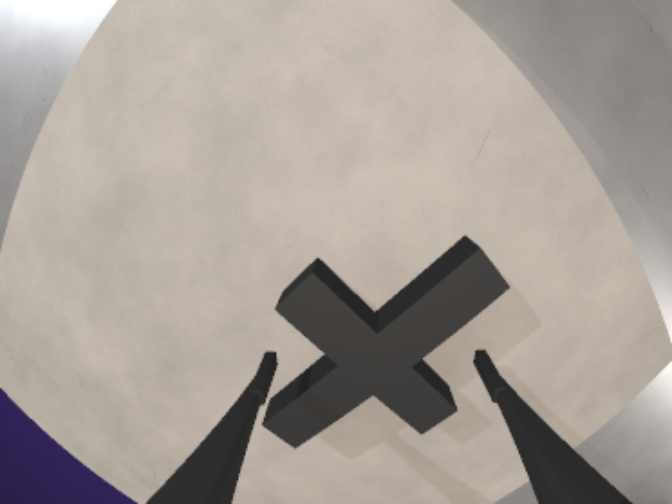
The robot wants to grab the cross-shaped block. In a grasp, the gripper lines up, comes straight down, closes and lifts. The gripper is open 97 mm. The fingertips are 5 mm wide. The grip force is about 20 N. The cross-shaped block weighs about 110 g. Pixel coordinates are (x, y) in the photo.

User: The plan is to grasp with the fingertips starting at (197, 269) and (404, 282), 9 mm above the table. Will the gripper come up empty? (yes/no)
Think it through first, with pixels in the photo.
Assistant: Way in: a finger hits the cross-shaped block at (416, 301).
Answer: yes
